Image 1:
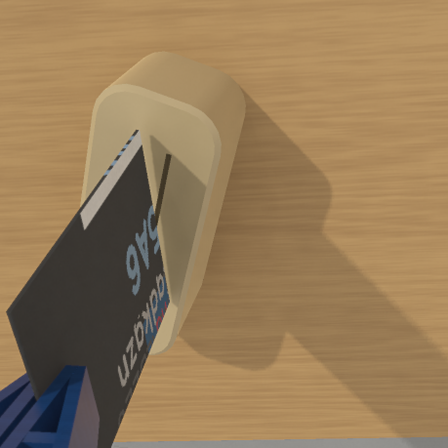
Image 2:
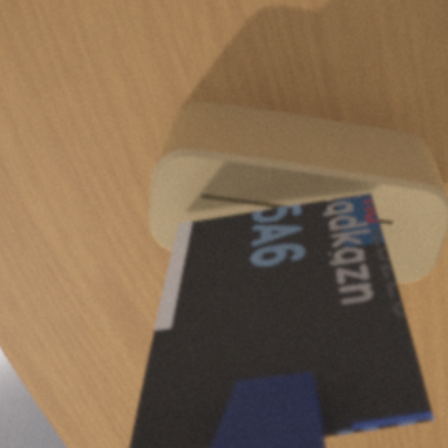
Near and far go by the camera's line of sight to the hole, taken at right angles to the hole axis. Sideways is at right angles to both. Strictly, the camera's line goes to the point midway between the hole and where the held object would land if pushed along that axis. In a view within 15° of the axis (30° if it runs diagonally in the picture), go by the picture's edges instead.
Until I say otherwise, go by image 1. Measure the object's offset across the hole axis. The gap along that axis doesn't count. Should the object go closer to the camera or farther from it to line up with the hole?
Farther

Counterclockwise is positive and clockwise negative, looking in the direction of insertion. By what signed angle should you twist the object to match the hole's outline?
-19°

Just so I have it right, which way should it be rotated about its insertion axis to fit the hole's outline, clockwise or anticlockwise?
Clockwise

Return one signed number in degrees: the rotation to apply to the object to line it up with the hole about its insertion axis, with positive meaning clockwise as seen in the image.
19

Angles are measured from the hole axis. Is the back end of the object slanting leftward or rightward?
It slants rightward.

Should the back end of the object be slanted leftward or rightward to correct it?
It should be slanted leftward.
